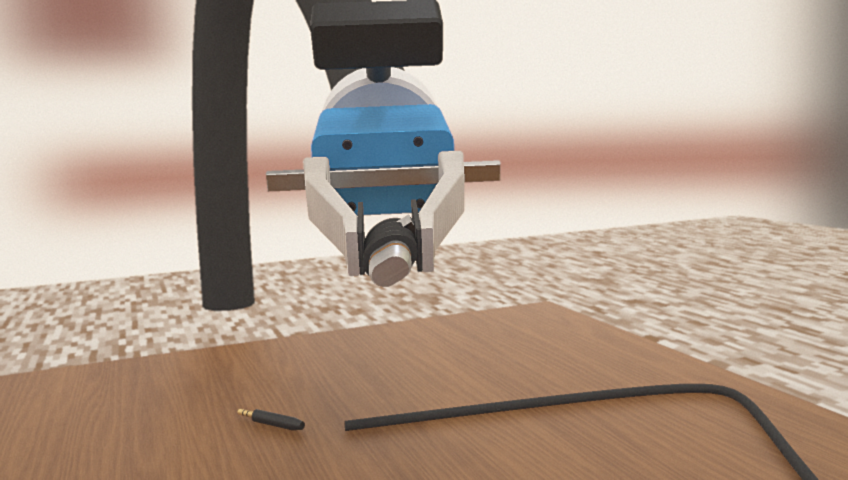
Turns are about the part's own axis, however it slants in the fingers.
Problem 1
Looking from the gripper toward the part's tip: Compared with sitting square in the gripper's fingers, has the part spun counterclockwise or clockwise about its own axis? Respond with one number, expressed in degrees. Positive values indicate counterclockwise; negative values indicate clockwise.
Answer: -31
